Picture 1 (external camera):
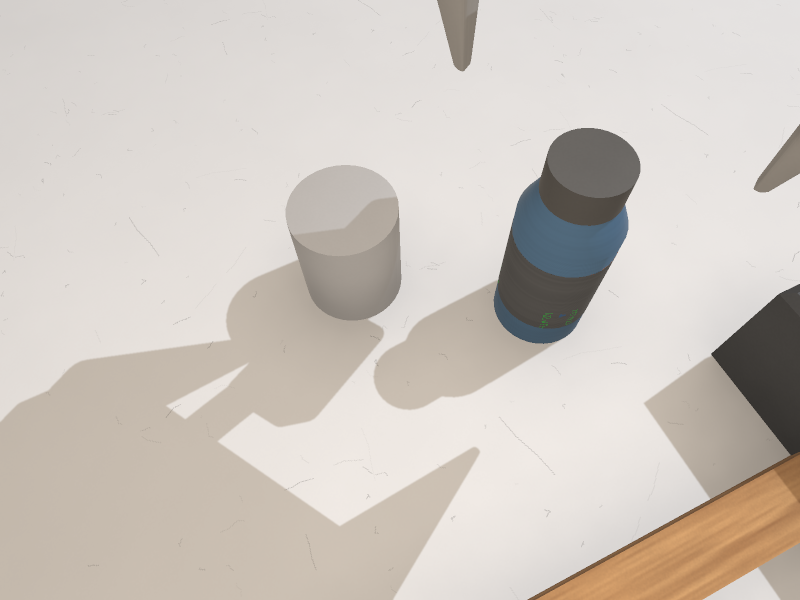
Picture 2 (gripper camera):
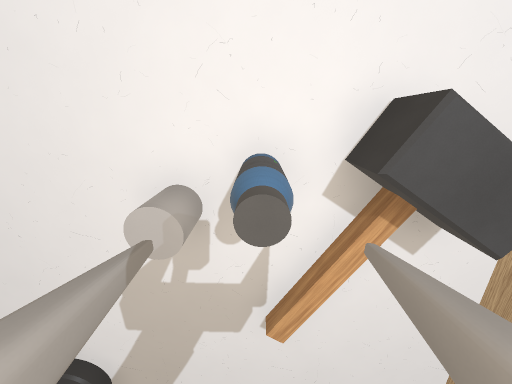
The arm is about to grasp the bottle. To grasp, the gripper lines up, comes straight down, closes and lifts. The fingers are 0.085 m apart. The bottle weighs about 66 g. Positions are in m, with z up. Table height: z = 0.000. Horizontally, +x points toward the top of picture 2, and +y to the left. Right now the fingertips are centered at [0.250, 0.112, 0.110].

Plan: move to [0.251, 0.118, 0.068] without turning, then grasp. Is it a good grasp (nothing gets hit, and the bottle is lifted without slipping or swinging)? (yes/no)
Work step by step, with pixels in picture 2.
Open fingertips: [177, 202] and [320, 204]
Their height above the table: 0.068 m
Way in: clear.
The fingers overlap it by 0.025 m from their tips.
Width at the pads: 0.034 m
Once gripped, the pads press on it about 25° from head-on.
Weight: about 66 g
Center of mass: [261, 189], 0.001 m horizontally from the middle of where it's gripped
The pads can hold that.
Answer: yes
